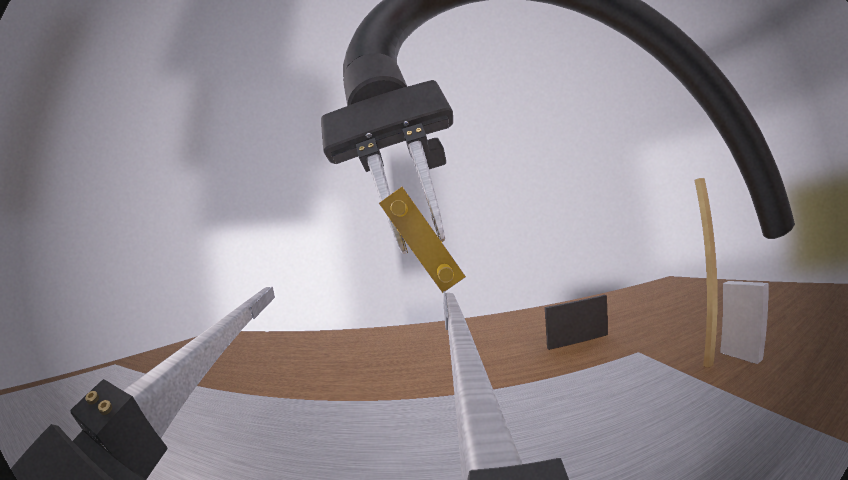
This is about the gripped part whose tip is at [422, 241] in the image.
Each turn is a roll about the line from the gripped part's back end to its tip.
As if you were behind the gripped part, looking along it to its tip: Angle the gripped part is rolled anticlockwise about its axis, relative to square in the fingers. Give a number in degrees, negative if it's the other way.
-18
